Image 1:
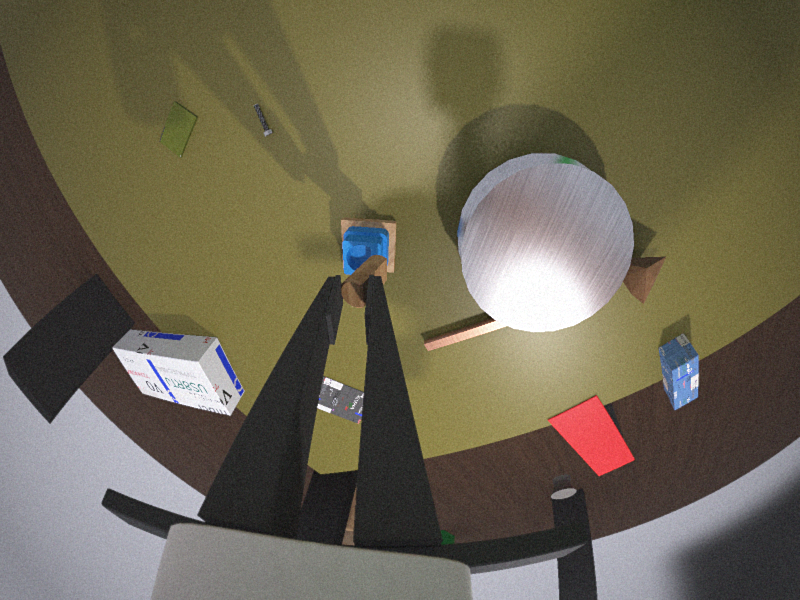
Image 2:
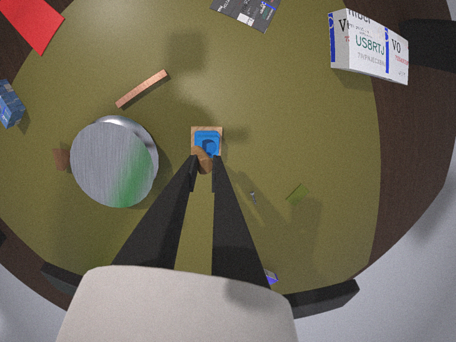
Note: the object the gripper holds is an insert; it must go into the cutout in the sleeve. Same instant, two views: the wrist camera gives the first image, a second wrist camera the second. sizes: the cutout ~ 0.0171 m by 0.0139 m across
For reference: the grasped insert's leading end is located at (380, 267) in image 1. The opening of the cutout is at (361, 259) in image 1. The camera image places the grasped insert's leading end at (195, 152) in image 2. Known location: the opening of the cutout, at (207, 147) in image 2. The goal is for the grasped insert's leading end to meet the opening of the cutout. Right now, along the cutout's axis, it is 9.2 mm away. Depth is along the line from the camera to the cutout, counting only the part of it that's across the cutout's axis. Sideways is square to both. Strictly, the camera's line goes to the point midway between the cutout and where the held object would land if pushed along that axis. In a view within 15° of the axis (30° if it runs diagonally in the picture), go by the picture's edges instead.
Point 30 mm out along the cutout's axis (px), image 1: (347, 287)
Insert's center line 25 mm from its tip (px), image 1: (358, 290)
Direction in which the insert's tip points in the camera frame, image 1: [0.38, -0.50, 0.78]
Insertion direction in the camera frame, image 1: [0.15, -0.54, 0.83]
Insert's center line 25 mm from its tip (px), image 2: (203, 164)
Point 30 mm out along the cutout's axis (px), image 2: (210, 161)
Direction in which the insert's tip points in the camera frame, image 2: [-0.39, -0.45, 0.80]
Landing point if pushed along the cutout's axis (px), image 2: (195, 149)
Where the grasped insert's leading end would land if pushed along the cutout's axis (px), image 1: (383, 259)
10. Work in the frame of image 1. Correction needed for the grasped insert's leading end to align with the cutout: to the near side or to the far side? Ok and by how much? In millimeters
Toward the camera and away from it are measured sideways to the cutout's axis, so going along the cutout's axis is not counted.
Far side, 5.4 mm
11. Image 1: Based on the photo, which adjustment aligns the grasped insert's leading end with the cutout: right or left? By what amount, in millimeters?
Left, 10.8 mm
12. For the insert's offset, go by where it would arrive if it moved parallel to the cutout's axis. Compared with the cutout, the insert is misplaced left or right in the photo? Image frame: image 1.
Right
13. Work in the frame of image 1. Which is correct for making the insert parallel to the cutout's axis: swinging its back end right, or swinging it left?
Right
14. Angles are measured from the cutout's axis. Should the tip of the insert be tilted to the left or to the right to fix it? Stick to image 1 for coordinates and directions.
The tip should be tilted to the left.
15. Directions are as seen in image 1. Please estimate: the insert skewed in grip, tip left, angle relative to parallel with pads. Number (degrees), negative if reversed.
-22
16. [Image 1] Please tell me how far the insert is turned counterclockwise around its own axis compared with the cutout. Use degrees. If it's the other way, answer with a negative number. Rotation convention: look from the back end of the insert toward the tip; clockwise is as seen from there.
2
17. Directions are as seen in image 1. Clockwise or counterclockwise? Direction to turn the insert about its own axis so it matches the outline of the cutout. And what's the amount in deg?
Clockwise, 2°
